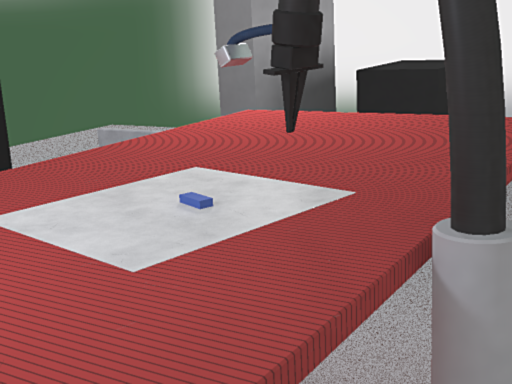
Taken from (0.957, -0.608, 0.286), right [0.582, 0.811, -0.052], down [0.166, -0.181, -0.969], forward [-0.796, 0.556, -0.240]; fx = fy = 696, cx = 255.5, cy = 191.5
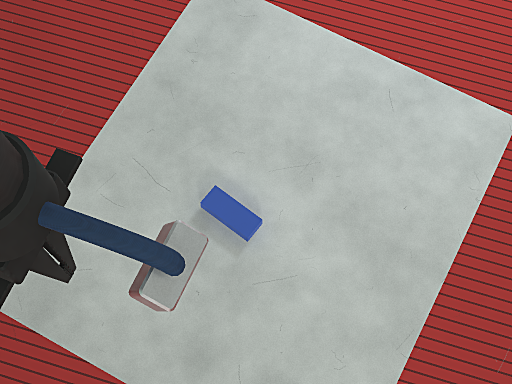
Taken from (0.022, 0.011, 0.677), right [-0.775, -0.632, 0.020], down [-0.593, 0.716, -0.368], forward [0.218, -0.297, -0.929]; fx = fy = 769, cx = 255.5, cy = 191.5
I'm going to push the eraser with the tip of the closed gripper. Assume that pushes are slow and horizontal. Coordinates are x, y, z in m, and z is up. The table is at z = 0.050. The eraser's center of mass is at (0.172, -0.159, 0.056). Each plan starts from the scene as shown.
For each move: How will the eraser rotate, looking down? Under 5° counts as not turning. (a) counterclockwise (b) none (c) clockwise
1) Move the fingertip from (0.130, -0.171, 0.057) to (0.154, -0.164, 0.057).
b
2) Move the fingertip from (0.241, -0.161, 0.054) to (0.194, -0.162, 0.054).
b
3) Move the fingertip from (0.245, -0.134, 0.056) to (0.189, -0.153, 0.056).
b
